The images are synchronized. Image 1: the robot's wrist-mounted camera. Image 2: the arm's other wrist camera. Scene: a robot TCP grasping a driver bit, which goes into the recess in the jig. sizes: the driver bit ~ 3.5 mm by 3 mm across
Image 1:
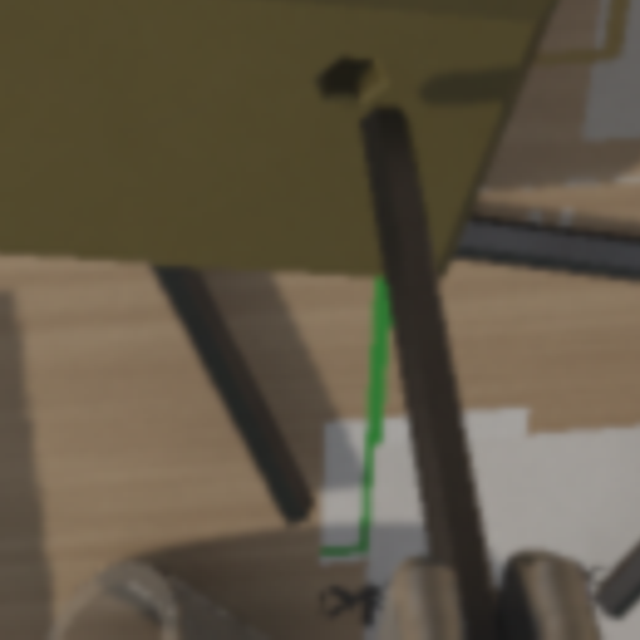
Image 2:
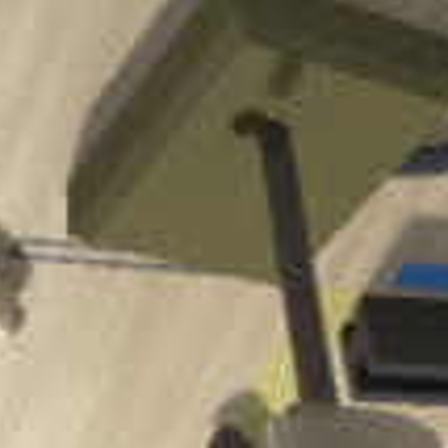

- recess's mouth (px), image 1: [351, 81]
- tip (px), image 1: [384, 119]
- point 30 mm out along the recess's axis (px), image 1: [419, 515]
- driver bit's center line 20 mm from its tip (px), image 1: [431, 392]
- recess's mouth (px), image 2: [250, 123]
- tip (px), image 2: [272, 128]
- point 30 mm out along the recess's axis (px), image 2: [298, 392]
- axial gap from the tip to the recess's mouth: 2.0 mm
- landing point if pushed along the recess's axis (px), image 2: [269, 112]
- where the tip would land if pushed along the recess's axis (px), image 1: [380, 95]

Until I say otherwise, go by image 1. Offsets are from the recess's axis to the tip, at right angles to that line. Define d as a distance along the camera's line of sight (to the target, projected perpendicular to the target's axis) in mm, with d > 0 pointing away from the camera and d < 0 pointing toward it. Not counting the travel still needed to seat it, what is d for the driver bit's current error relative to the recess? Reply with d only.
1.8

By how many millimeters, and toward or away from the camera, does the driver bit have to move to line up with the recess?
1.8 mm toward the camera.

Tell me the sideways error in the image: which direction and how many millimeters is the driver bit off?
Right, 1.7 mm

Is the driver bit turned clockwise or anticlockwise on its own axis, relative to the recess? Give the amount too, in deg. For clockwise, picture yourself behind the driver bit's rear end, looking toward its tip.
Unclear from this view: somewhere between 12 deg clockwise and 19 deg anticlockwise. A closer look or another angle would help.

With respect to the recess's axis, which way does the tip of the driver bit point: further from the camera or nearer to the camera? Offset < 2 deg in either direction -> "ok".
ok

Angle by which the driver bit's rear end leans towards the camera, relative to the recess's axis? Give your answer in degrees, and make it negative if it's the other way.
1
